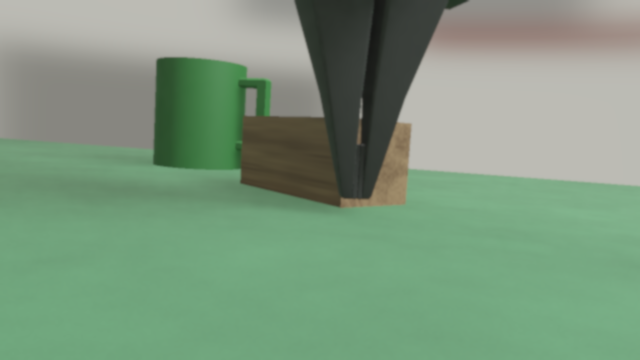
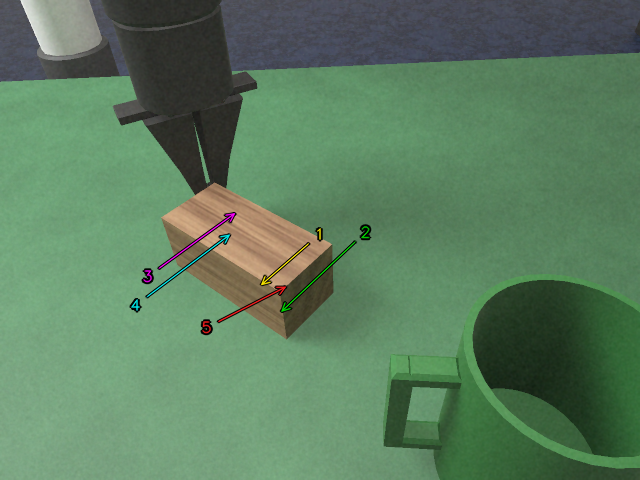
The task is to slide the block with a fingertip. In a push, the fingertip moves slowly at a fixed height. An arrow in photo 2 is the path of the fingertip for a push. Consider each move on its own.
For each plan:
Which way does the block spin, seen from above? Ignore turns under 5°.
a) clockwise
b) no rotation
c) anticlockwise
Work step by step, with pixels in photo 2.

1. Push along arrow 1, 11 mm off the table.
Center of mass: (248, 255)
Path: (308, 243) to (261, 284)
Looking along the push, its line passes 17 mm left of the center of mass.
Pushing on the left turns it clockwise.
Answer: a

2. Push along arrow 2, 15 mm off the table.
Center of mass: (248, 255)
Path: (355, 242) to (282, 311)
Looking along the push, its line passes 46 mm left of the center of mass.
Pushing on the left turns it clockwise.
Answer: a

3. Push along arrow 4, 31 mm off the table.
Center of mass: (248, 255)
Path: (147, 296) to (229, 235)
Looking along the push, its line passes 19 mm left of the center of mass.
Pushing on the left turns it clockwise.
Answer: a

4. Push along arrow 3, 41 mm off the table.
Center of mass: (248, 255)
Path: (159, 268) to (234, 213)
Looking along the push, its line passes 23 mm left of the center of mass.
Pushing on the left turns it clockwise.
Answer: a
